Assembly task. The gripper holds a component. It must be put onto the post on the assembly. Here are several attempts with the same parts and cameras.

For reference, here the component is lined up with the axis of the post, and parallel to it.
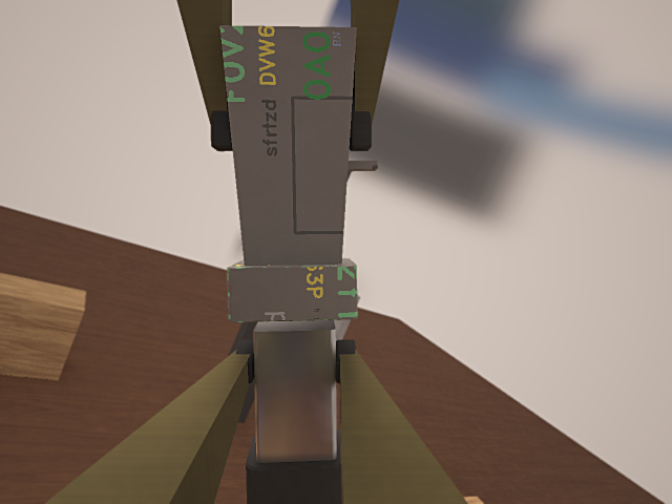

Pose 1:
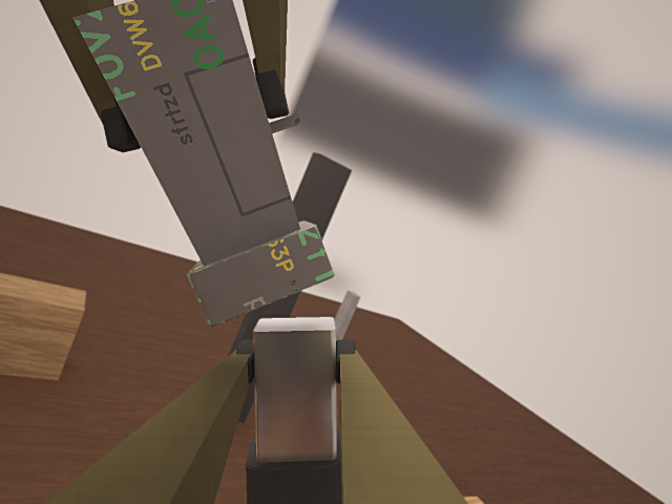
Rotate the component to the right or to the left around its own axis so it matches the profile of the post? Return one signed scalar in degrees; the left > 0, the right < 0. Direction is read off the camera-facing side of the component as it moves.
8

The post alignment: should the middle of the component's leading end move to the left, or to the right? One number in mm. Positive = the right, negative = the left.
7

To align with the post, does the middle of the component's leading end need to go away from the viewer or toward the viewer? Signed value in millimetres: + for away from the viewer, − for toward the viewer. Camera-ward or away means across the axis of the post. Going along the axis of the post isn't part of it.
3

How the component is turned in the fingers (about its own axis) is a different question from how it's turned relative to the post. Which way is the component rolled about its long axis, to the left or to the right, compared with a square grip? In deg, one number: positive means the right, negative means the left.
14

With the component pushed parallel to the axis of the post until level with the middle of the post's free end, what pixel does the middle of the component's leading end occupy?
(272,327)

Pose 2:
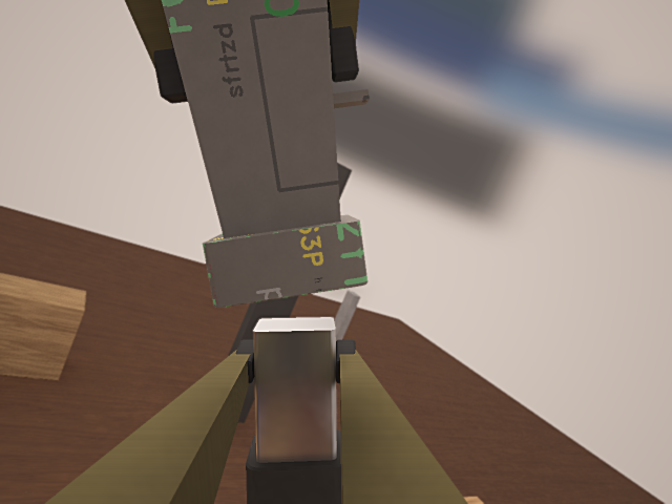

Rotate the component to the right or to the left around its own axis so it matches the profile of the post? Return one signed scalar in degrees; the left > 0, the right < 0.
1

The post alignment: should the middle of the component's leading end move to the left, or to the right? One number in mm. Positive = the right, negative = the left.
0

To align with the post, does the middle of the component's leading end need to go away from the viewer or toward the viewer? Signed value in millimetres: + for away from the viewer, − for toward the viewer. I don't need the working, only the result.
18

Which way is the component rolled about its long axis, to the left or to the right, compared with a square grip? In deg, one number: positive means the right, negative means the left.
1

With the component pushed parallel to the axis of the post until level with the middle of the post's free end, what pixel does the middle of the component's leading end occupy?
(294,341)

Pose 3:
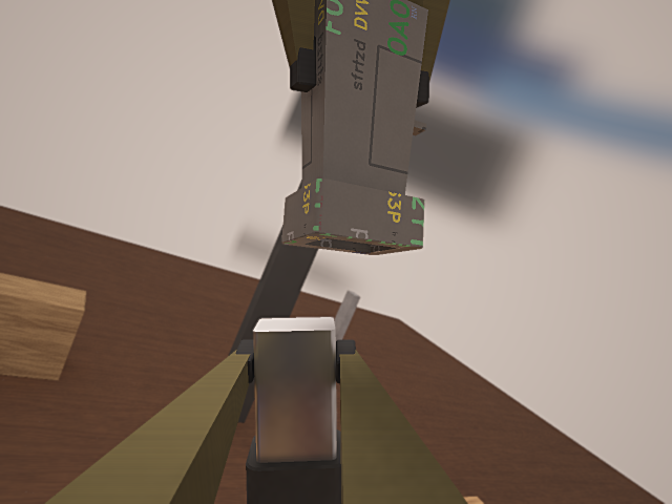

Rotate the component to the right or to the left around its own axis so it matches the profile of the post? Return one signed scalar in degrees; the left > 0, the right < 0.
23

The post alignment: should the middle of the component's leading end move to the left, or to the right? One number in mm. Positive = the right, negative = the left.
-16

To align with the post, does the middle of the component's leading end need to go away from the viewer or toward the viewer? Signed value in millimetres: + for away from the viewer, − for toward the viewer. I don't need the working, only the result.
-1

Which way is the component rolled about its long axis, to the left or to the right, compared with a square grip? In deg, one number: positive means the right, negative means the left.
1

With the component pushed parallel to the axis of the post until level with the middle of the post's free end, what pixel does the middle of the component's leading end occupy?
(350,322)

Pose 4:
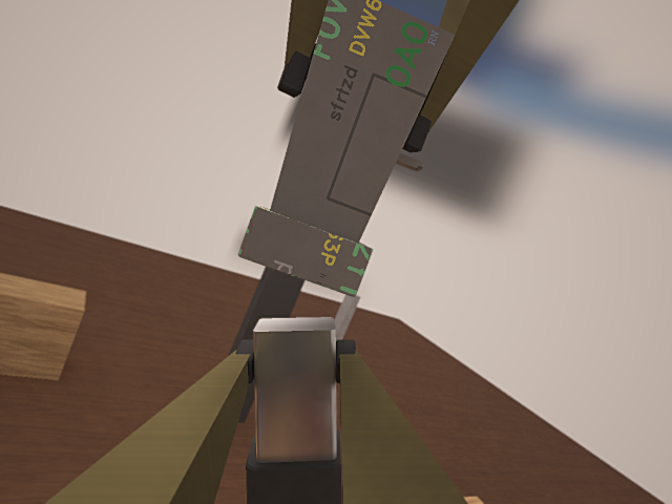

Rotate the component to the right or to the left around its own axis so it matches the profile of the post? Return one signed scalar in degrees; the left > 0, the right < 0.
3

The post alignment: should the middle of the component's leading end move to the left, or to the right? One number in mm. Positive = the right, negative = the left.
-1

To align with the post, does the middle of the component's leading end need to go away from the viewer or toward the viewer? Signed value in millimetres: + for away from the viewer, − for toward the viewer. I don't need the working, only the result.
-4

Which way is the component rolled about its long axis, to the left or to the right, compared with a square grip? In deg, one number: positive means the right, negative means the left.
-14

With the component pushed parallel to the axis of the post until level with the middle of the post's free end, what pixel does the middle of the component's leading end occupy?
(298,321)
